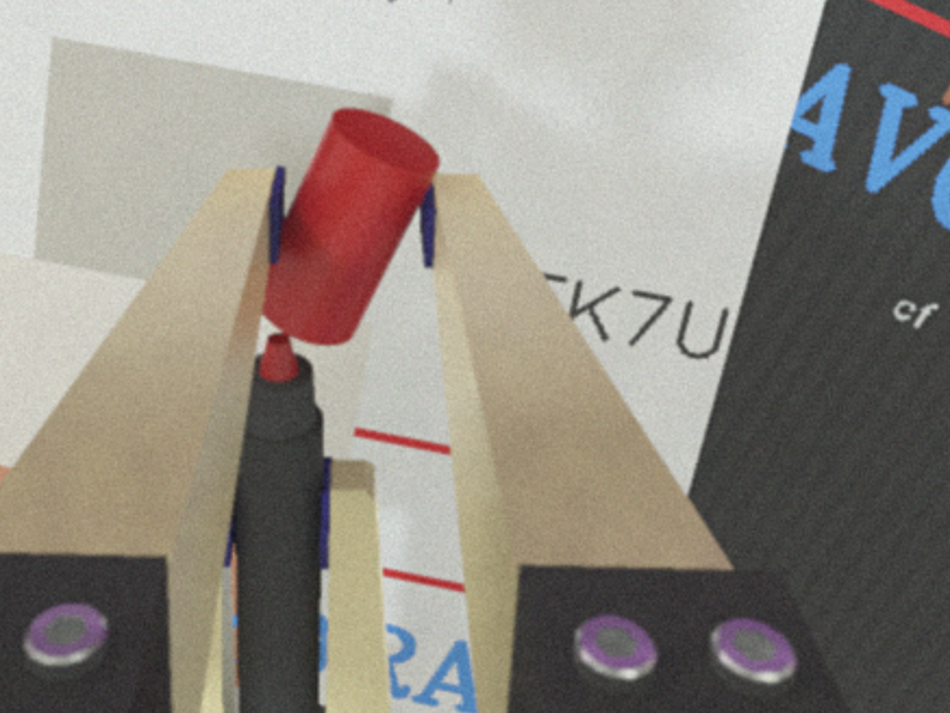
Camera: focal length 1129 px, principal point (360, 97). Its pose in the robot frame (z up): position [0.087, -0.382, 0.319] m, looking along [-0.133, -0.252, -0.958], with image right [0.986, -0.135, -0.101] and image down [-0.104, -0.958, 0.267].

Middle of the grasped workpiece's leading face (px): (304, 310)
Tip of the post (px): (278, 338)
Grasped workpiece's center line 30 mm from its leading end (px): (382, 146)
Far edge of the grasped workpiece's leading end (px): (304, 280)
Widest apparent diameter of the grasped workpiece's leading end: 112 px
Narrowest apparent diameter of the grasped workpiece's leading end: 58 px
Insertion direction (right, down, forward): [-0.03, 0.93, 0.36]
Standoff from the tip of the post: 4.5 mm
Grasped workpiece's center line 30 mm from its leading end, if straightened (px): (305, 129)
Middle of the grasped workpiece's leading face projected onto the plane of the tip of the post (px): (303, 335)

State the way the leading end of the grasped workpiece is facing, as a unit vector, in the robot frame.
[-0.52, -0.85, -0.06]

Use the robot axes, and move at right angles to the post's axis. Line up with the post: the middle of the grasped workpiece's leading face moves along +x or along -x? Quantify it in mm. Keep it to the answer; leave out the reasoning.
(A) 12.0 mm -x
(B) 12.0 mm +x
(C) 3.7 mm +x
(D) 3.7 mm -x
D

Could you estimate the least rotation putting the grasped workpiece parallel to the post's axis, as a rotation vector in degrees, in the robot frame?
[1, -2, 22]

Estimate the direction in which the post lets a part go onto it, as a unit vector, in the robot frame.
[-0.17, -0.98, -0.09]

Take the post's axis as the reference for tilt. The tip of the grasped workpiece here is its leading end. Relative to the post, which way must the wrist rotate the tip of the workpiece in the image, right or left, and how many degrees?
Right, 22 degrees

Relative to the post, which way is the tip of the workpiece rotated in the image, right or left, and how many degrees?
Left, 22 degrees

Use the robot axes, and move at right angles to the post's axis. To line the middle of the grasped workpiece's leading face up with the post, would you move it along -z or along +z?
+z

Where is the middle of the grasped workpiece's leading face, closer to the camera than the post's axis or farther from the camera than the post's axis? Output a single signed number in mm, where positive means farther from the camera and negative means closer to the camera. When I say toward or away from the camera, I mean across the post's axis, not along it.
0.8

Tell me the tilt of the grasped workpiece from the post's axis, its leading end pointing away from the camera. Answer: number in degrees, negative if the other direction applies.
2
